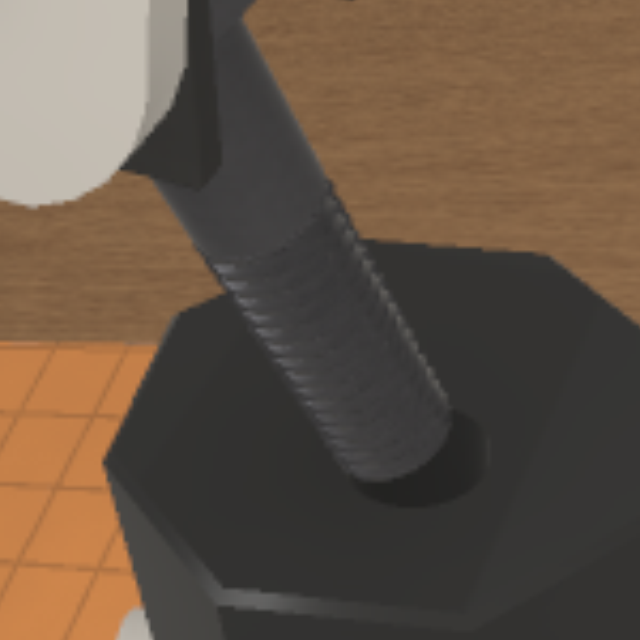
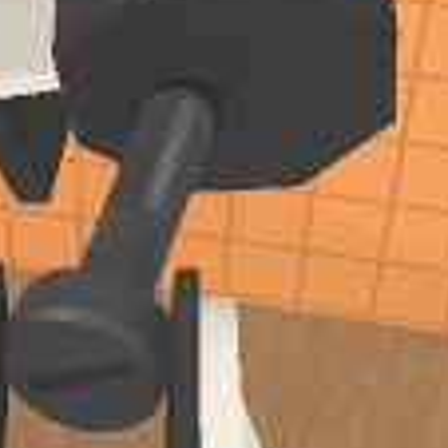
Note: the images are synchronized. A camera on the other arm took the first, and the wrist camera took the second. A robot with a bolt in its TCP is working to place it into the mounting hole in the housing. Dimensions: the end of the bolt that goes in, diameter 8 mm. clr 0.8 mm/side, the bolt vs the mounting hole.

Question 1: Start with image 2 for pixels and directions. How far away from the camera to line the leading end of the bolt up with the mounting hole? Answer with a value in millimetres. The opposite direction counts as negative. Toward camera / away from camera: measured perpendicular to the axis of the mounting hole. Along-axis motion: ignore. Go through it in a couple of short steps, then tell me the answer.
Image 2: tip at (180, 116), mounting hole at (186, 107)
Image 1: tip at (393, 431), mounting hole at (416, 453)
Let g be the gap along the axis, d the offset away from image 2's camera, and s the offset to the right in image 2
s ≈ -0.6 mm
In image 2 it looks 0.9 mm out along the axis: 0.76 g + 0.65 d = 0.9
In image 1 it looks -1.3 mm across the axis (right is positive): 0.94 d + 0.34 s = -1.3
Solving: g = 2.2 mm, d = -1.2 mm
Answer: 1.2
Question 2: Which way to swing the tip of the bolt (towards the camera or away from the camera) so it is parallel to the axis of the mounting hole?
Towards
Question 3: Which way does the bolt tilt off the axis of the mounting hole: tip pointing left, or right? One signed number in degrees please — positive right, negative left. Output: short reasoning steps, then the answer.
Tip at (180, 116)
30 mm back along its center line: (107, 302)
If it were straight, that would be at (179, 357)
The difference has a component of 70.8 px left
At about 10.69 px/mm, that's 70.8 / 10.69 = 6.6 mm
Its back end leans asin(6.6 / 30) = 13° that way, so its tip points right
Answer: 13
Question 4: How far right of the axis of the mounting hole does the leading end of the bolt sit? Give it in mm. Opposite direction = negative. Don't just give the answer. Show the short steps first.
Tip at (180, 116), mounting hole at (186, 107)
Gap along the axis ≈ 2.2 mm
Pushed straight in, it lands at (180, 100)
Its miss has a component of 5.9 px left
Scale that way ≈ 9.15 px/mm
Offset = 5.9 / 9.15 = 0.6 mm
Answer: -0.6
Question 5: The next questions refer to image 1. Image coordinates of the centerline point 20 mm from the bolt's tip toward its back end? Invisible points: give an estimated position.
(257, 204)
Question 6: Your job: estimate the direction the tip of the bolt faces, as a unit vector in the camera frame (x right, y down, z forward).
[0.29, 0.55, 0.79]
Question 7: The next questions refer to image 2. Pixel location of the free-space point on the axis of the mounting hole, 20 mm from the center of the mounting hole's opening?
(186, 258)
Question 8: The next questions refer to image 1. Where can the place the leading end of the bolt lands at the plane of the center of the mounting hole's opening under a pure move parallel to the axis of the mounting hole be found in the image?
(395, 457)
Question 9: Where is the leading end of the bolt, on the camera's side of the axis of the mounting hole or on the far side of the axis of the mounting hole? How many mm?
Camera's side, 0.2 mm
